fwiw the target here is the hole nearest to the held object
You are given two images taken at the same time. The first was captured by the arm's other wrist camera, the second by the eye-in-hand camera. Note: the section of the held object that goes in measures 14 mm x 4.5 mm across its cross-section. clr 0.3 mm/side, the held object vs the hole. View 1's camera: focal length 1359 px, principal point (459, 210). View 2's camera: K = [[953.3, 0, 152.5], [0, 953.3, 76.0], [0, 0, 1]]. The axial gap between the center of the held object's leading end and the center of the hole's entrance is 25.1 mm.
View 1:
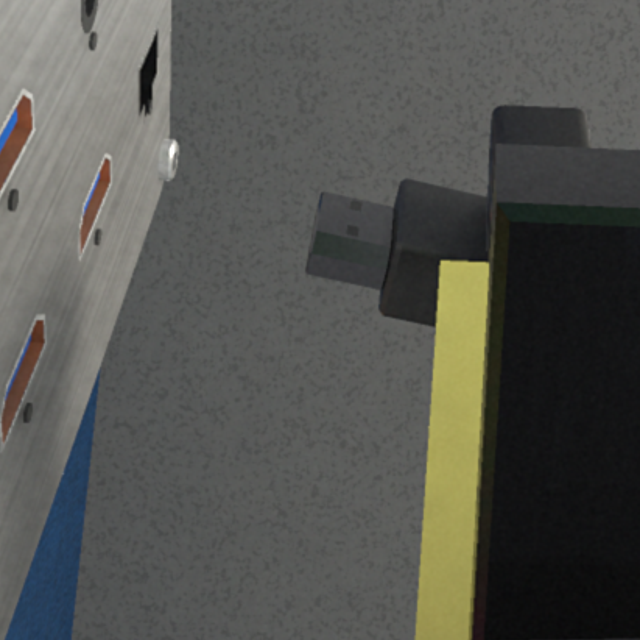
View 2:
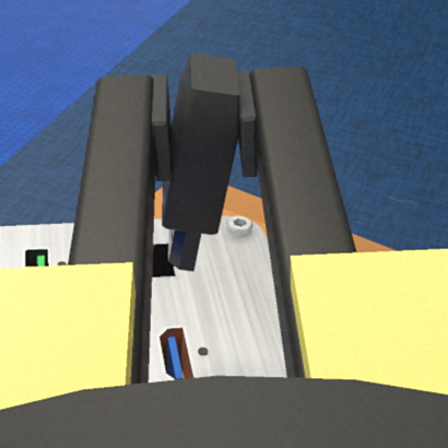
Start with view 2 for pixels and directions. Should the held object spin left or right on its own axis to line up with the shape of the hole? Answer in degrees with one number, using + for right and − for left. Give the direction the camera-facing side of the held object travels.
8
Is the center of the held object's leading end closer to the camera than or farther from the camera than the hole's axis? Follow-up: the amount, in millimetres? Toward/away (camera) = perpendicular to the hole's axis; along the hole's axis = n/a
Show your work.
View 2: tip at (180, 247), hole at (175, 354)
View 1: tip at (313, 226), hole at (95, 199)
Let g be the gap along the axis, d the offset away from view 2's camera, and s the offset to the right in view 2
s ≈ 0.0 mm
In view 2 it looks 18.4 mm out along the axis: 0.74 g + 0.67 d = 18.4
In view 1 it looks 24.5 mm out along the axis: 0.98 g + 0.18 d + 0.09 s = 24.5
Solving: g = 25.0 mm, d = -0.2 mm
=> 0.2 mm closer
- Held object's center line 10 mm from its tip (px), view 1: (398, 245)
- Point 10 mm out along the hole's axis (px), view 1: (183, 210)
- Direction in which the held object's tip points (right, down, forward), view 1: [-0.97, -0.22, -0.12]
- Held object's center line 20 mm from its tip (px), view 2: (199, 151)
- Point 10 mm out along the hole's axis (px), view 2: (177, 312)
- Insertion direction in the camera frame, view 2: [-0.03, 0.90, 0.44]
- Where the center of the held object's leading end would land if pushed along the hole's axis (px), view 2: (175, 354)
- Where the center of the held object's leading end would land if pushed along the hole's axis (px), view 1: (94, 200)
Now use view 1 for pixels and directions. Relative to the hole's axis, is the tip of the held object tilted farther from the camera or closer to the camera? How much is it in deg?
4° closer
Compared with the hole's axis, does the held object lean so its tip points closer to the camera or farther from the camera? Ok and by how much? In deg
4° closer
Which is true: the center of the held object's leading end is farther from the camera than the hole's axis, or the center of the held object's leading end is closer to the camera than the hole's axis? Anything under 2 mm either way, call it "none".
none
